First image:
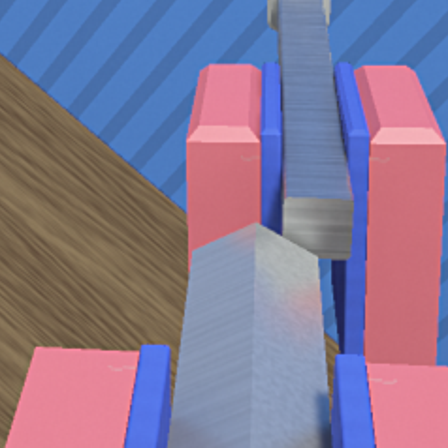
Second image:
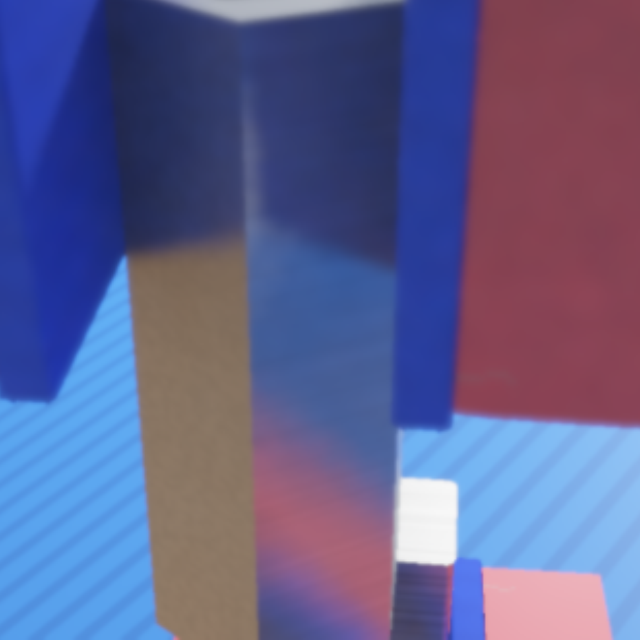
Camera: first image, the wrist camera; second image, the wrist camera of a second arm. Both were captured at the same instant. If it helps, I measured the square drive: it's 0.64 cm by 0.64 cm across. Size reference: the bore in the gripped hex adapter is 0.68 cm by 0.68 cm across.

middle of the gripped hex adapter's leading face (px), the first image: (253, 282)
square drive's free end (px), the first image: (317, 228)
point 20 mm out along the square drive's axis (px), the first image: (329, 372)
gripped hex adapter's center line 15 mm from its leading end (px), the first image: (251, 390)
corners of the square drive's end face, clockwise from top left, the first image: (284, 196), (354, 199), (350, 259), (281, 257)
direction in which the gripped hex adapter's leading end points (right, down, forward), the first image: [0.07, -0.32, 0.95]
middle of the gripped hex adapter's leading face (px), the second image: (282, 585)
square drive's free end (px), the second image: (399, 517)
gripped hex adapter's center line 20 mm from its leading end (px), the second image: (277, 253)
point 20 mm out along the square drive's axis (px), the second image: (412, 205)
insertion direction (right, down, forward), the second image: [-0.02, 0.90, 0.43]
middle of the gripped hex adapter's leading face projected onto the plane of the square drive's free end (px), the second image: (282, 590)
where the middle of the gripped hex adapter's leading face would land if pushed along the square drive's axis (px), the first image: (253, 280)
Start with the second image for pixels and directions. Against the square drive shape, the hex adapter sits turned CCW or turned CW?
CCW
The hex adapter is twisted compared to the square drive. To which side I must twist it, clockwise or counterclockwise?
Clockwise
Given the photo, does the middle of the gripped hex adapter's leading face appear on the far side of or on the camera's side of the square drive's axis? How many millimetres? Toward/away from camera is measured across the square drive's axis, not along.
5.3 mm to the camera's side
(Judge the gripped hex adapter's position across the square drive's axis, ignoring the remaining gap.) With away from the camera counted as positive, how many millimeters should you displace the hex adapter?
5.3 mm
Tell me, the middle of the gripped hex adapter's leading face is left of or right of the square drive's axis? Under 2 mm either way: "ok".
left
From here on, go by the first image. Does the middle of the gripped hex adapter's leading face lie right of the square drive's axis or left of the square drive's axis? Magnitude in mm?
6.0 mm left
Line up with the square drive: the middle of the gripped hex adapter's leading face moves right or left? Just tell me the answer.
right
